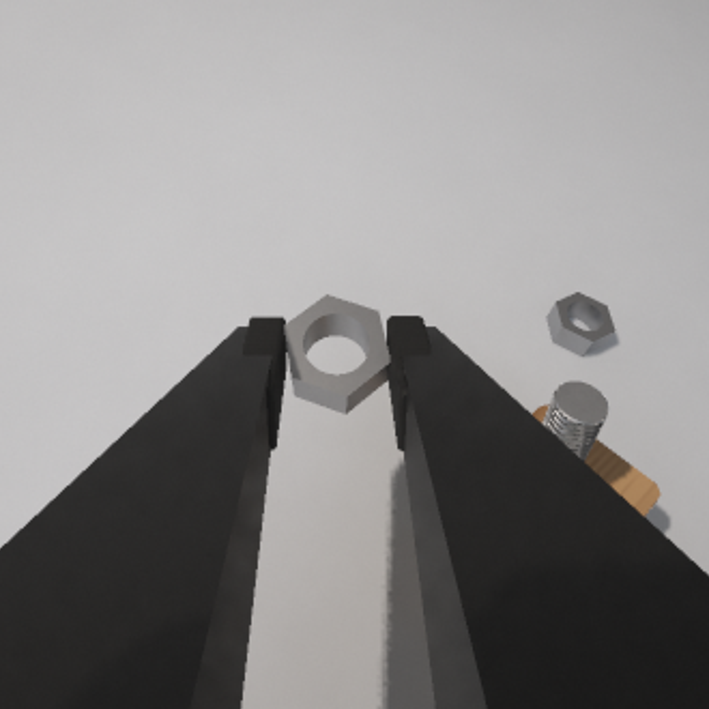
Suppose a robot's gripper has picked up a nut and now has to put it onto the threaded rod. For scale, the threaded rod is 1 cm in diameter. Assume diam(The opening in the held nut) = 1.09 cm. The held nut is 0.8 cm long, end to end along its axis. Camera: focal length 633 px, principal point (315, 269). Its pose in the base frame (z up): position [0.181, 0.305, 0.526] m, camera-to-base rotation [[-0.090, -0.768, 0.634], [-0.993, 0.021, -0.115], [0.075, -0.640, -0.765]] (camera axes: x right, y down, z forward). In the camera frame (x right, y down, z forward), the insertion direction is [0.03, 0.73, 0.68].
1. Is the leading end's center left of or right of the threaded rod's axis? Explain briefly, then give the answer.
Leading end at (335, 364), threaded rod at (581, 401)
Gap along the axis ≈ 11.2 mm
Pushed straight on, it lands at (336, 402)
Its miss has a component of 239.6 px left
Scale that way ≈ 5.61 px/mm
Offset = 239.6 / 5.61 = 42.7 mm
Final answer: left
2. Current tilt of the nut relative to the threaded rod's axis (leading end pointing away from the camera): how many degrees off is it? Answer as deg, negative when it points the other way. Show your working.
Leading end at (335, 364)
10 mm back along its center line: (336, 339)
If it were straight, that would be at (335, 325)
The difference has a component of 11.7 px towards the camera
At about 4.84 px/mm, that's 11.7 / 4.84 = 2.4 mm
Its tail end leans asin(2.4 / 10) = 14° that way, so its leading end points away from the camera
Final answer: 14
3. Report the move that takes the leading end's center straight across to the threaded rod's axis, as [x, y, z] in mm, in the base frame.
[-4.5, -44.6, 4.6]
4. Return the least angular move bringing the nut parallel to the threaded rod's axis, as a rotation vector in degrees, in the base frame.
[1, 15, -1]
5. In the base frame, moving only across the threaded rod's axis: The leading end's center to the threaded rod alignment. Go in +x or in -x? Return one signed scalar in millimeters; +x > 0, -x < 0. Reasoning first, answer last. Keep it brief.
Move right ≈ 42.7 mm, along [-0.41, -0.90, 0.14]
Move away from the camera ≈ 14.2 mm, along [0.90, -0.42, -0.08]
x: 42.7 × -0.41 + 14.2 × 0.9 = -4.7 mm
Final answer: -4.7
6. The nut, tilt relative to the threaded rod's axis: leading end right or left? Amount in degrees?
5° left
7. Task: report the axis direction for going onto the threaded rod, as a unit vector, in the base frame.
[-0.13, -0.09, -0.99]
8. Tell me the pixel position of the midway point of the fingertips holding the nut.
(336, 341)
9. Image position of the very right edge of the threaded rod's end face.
(609, 408)
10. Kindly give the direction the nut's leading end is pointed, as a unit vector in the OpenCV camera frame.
[0.02, 0.53, 0.85]
